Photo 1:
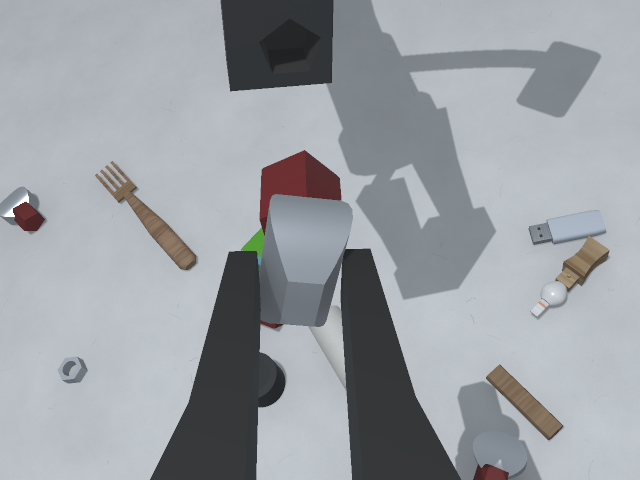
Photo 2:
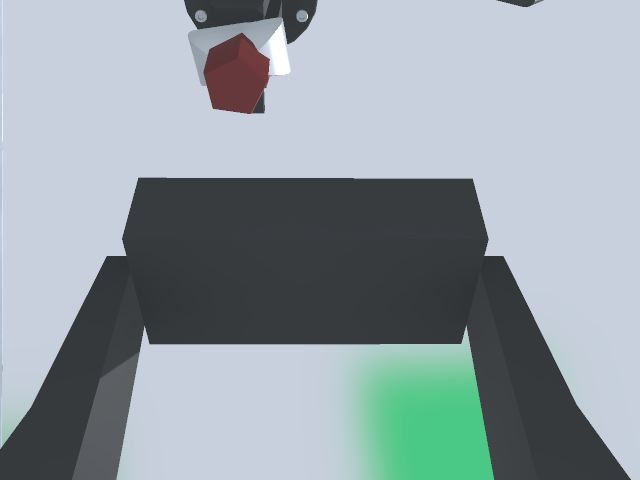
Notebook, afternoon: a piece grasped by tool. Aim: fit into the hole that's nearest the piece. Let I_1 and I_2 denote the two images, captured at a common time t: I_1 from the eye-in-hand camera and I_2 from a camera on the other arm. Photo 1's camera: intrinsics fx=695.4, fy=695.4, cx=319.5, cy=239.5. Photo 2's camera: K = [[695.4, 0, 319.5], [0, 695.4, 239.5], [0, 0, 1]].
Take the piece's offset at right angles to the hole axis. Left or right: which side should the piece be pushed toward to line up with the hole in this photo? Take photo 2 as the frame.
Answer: left

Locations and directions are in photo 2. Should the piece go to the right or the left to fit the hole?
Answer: It should go to the left.

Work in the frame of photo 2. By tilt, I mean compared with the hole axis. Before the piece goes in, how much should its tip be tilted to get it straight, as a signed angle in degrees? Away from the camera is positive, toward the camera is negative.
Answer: +7°

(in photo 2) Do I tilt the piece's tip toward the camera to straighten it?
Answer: No.

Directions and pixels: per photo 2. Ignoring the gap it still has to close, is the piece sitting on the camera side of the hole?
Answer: No
